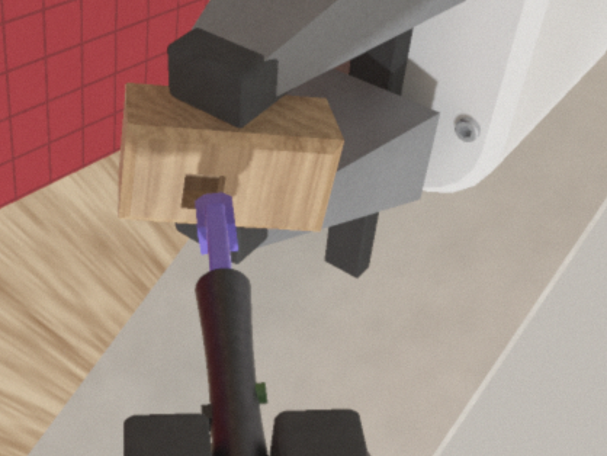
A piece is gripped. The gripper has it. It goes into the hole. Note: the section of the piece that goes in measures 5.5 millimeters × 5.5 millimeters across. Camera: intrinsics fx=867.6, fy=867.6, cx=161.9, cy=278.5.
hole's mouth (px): [203, 192]
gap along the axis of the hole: 2.0 mm
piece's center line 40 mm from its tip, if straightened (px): [244, 384]
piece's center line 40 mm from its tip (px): [236, 420]
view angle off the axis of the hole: 32°
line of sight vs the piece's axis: 42°
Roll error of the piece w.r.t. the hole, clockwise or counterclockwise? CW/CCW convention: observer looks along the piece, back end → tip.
counterclockwise
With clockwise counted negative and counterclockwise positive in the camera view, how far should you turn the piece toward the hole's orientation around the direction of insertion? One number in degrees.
-14°
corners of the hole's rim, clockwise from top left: [185, 173], [226, 176], [220, 210], [180, 208]
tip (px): [214, 200]
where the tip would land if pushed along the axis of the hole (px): [212, 193]
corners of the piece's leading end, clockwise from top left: [204, 194], [222, 192], [223, 205], [206, 207]
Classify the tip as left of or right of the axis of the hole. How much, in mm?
right, 1.5 mm
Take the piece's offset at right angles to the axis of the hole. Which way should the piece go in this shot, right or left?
It should go left.
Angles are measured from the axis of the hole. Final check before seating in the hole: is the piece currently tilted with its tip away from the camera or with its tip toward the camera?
It is tilted with its tip 9° toward the camera.
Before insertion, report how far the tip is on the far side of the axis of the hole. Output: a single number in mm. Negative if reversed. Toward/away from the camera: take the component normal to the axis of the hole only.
+0.4
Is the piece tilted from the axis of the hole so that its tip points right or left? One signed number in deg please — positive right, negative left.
+2
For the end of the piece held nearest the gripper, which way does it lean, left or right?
left
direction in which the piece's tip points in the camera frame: [-0.03, -0.73, 0.69]
